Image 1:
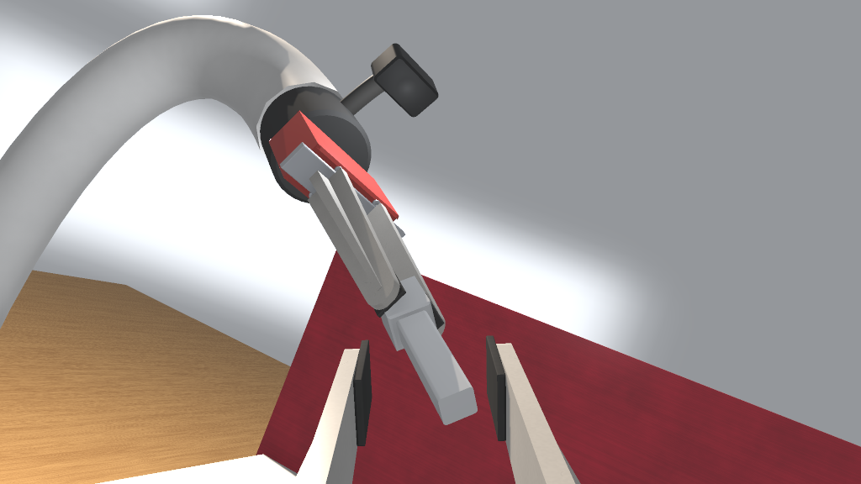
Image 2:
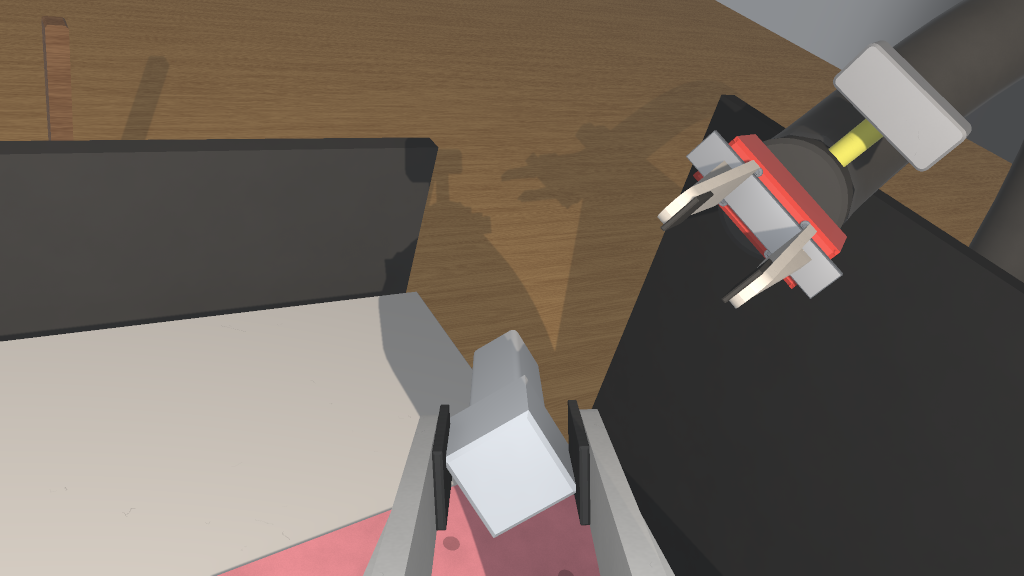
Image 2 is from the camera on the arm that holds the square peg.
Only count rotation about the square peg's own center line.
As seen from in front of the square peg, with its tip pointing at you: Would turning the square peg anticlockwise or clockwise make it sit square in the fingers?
Anticlockwise
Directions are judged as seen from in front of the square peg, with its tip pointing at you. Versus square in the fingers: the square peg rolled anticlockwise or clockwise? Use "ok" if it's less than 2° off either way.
Clockwise
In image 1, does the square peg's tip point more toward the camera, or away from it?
Toward
